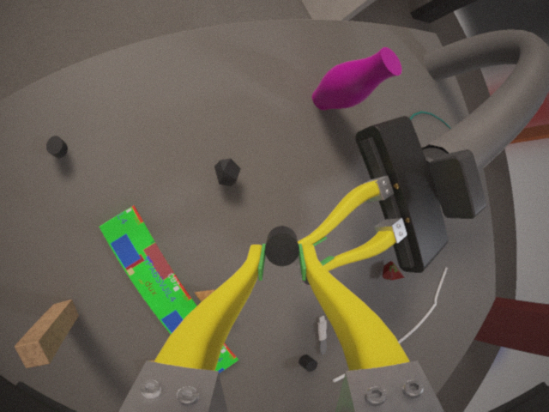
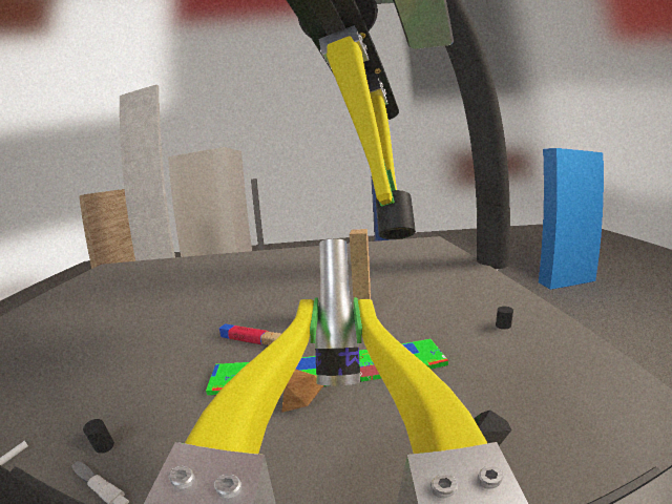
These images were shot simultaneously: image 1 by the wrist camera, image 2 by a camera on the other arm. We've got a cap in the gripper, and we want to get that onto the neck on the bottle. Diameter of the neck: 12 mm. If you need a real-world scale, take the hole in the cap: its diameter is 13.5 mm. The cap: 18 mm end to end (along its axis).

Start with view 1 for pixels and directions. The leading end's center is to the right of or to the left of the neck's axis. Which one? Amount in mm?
12.8 mm left

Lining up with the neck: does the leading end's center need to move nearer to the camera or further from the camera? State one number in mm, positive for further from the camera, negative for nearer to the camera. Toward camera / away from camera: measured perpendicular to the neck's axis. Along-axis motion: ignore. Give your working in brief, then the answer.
View 1: leading end at (282, 240), neck at (309, 277)
View 2: leading end at (397, 234), neck at (333, 242)
Let g be the gap along the axis, d the offset away from view 1's camera, and s the offset to the right in view 1
s ≈ -12.8 mm
In view 1 it looks -24.4 mm out along the axis: 0.41 g + 0.91 d + 0.09 s = -24.4
In view 2 it looks 3.0 mm out along the axis: 0.95 g - 0.07 d + 0.29 s = 3.0
Solving: g = 5.0 mm, d = -27.8 mm
So: +27.8
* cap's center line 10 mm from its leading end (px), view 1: (282, 245)
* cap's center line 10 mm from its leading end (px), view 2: (395, 214)
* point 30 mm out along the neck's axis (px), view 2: (330, 182)
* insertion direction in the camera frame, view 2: [0.04, 0.96, -0.27]
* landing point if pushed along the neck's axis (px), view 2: (398, 244)
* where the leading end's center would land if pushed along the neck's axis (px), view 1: (282, 238)

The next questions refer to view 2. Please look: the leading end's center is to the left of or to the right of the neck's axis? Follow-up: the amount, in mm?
29.2 mm right
